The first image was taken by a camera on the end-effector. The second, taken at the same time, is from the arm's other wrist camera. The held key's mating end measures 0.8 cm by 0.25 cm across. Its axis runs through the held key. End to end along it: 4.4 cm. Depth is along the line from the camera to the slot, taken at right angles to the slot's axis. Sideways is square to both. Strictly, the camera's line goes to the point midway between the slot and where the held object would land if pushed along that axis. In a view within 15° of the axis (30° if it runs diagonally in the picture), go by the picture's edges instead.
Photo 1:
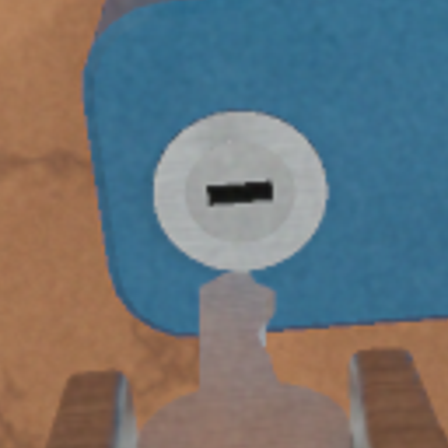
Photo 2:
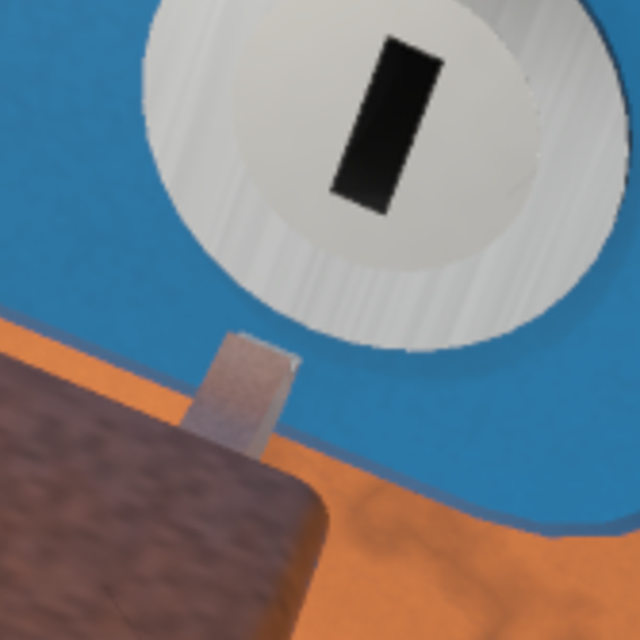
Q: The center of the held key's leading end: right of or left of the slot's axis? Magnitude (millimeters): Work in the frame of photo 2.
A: right, 0.5 mm
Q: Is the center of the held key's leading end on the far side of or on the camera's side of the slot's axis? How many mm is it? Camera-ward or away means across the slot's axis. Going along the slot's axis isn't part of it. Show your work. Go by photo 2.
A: Photo 2: tip at (261, 369), slot at (386, 126)
Photo 1: tip at (238, 282), slot at (240, 193)
Let g be the gap along the axis, d the offset away from photo 2's camera, and s the offset to the right in photo 2
s ≈ 0.5 mm
In photo 2 it looks 10.7 mm out along the axis: 0.4 g + 0.92 d = 10.7
In photo 1 it looks -0.8 mm across the axis (right is positive): -0.99 d - 0.11 s = -0.8
Solving: g = 25.0 mm, d = 0.8 mm
=> far side, 0.8 mm
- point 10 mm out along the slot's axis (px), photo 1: (241, 224)
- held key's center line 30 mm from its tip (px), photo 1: (244, 427)
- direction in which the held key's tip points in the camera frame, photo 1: [0.01, -0.59, 0.81]
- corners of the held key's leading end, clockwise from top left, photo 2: (240, 331), (302, 357), (282, 408), (221, 382)
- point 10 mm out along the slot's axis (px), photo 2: (340, 207)
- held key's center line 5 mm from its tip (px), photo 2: (231, 423)
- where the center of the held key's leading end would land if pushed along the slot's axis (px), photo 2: (389, 145)
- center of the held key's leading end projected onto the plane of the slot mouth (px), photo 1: (234, 196)
